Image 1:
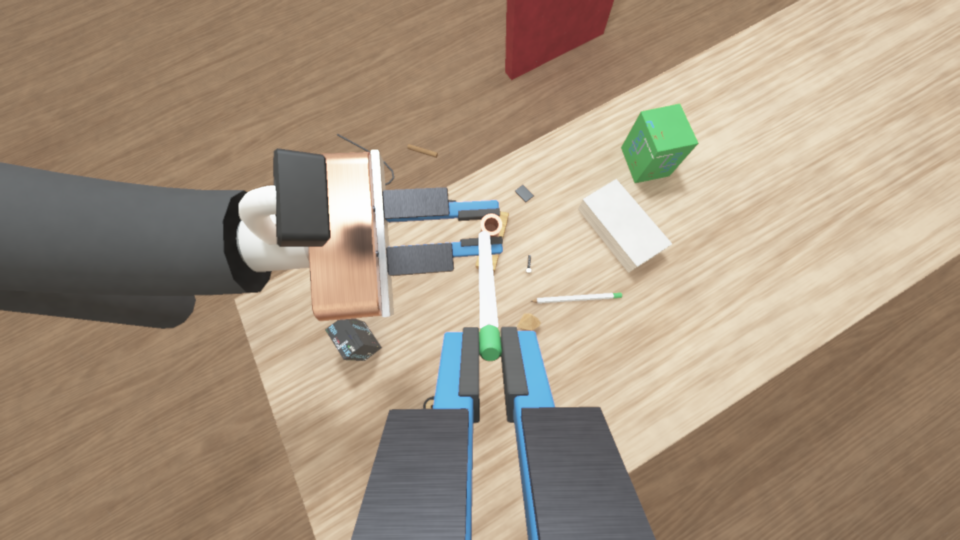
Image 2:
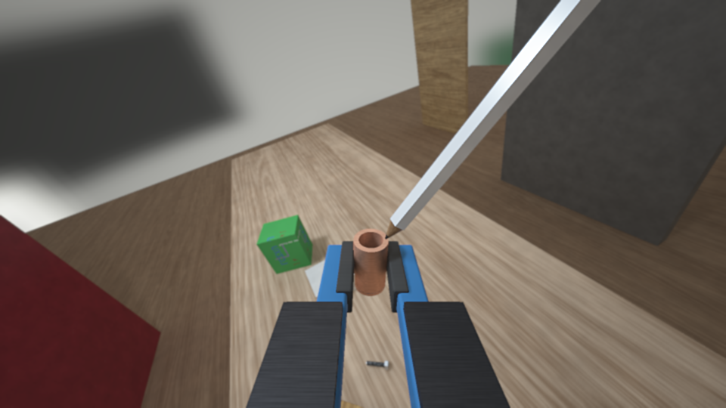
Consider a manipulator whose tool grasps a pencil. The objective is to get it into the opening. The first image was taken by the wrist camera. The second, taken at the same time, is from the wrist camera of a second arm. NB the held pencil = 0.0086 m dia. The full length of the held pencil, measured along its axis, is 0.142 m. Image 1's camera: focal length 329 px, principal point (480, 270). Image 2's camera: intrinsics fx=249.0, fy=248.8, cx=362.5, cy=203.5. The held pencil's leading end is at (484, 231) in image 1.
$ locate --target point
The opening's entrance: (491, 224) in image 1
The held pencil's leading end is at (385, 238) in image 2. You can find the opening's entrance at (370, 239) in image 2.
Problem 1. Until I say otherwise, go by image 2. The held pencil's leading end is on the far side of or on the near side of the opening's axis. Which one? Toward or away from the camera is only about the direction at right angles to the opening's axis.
Near side
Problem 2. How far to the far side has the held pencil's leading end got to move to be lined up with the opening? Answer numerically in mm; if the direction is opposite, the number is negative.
5.9
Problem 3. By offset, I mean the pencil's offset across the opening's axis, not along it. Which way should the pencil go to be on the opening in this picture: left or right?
left
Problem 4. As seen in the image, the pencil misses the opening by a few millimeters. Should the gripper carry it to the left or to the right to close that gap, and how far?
To the left, 6.7 mm
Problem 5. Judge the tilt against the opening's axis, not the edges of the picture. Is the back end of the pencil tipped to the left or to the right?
right
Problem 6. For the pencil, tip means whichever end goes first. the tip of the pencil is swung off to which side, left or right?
left
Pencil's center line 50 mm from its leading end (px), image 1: (485, 257)
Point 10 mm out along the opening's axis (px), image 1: (491, 221)
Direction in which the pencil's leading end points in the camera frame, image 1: [-0.01, -0.43, 0.90]
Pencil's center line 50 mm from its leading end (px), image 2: (463, 143)
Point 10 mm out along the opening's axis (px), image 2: (371, 222)
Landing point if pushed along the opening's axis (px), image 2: (385, 249)
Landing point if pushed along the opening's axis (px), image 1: (483, 233)
